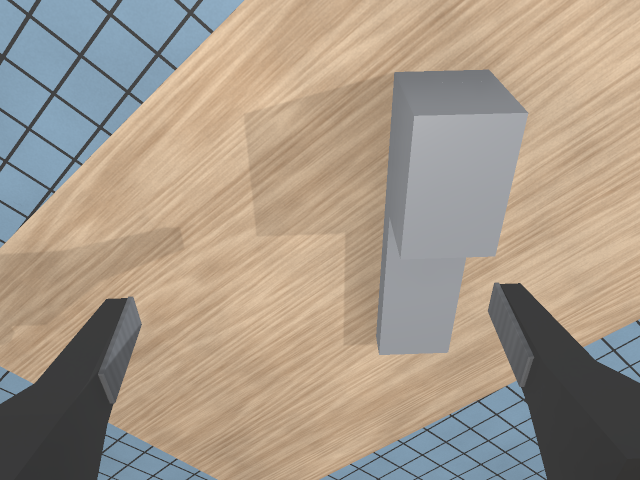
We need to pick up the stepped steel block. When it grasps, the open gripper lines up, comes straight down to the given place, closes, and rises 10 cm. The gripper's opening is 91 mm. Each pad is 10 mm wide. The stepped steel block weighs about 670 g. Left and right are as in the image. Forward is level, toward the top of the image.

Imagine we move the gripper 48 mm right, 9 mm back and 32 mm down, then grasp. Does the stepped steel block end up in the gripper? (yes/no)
no

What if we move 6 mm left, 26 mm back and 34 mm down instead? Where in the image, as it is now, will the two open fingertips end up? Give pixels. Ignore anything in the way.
(161, 295) and (429, 285)

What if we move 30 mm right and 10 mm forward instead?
(251, 276) and (616, 263)

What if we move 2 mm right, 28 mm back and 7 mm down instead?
(171, 362) and (473, 350)

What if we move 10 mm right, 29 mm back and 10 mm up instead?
(188, 414) and (518, 400)

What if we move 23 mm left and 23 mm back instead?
(74, 372) and (396, 359)

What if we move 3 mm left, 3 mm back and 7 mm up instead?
(121, 340) and (485, 326)

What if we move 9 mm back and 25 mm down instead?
(164, 273) and (460, 262)
